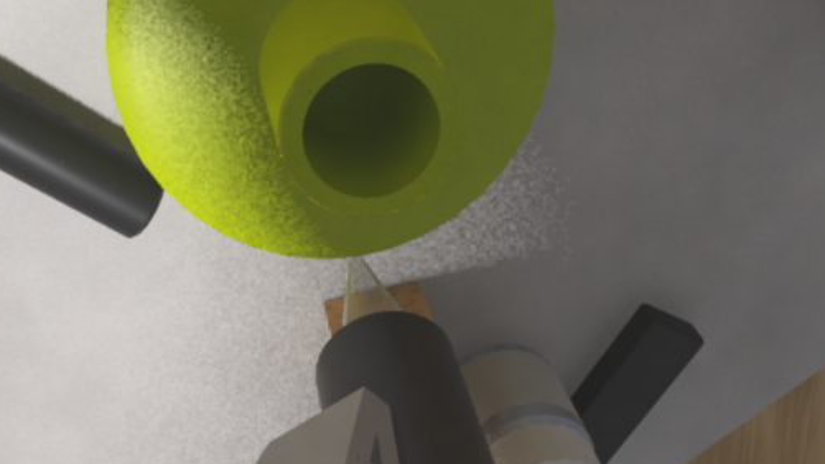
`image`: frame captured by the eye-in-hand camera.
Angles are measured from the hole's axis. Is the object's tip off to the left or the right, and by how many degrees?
The right, 2°
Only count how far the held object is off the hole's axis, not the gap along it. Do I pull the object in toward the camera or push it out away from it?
Pull it in toward the camera, 9.5 mm.
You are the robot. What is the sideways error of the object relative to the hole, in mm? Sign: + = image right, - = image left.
-7.1 mm
